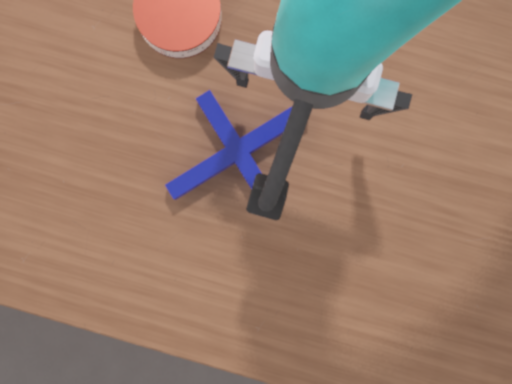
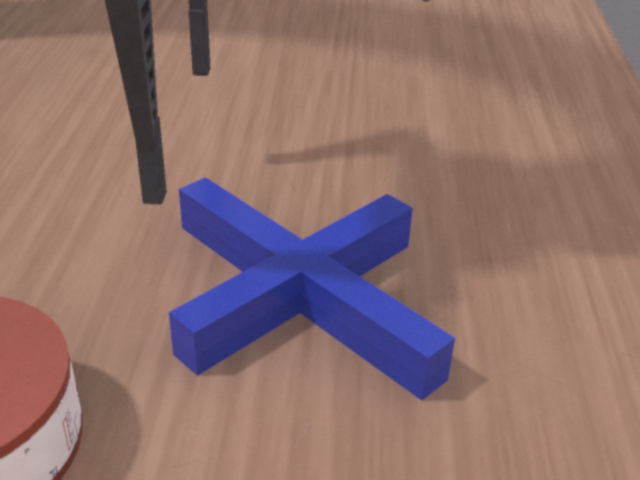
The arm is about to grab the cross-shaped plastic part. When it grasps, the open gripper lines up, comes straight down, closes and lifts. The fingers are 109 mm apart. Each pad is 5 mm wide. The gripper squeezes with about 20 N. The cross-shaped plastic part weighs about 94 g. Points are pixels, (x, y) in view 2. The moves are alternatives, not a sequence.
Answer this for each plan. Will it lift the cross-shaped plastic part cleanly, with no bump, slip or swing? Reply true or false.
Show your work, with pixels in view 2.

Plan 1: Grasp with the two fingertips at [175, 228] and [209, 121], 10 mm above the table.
Way in: clear.
The fingers overlap it by 14 mm from their tips.
They only catch its edge, so the first finger pushes it aside.
Answer: false

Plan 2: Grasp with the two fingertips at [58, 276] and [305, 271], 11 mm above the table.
Way in: a finger hits the cross-shaped plastic part at [327, 255].
Answer: false

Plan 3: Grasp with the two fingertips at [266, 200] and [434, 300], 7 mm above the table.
Way in: clear.
The fingers overlap it by 16 mm from their tips.
Width at the pads: 15 mm
Once gripped, the pads press on it head-on.
Weight: about 94 g
Center of mass: [301, 276], 34 mm horizontally from the middle of where it's gripped
The pads can hold that.
Answer: true

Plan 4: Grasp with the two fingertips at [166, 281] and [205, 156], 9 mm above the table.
Way in: clear.
The fingers overlap it by 15 mm from their tips.
They meet a corner or a slope.
That's too steep for friction to hold.
Answer: false

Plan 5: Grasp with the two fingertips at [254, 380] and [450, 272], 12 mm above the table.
Way in: clear.
The fingers overlap it by 11 mm from their tips.
Width at the pads: 16 mm
Once gripped, the pads press on it head-on.
Weight: about 94 g
Center of mass: [301, 276], 39 mm horizontally from the middle of where it's gripped
The pads can hold that.
Answer: true

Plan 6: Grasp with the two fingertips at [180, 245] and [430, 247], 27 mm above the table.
Way in: clear.
Between the pads: nothing. They close 4 mm short of it.
Answer: false
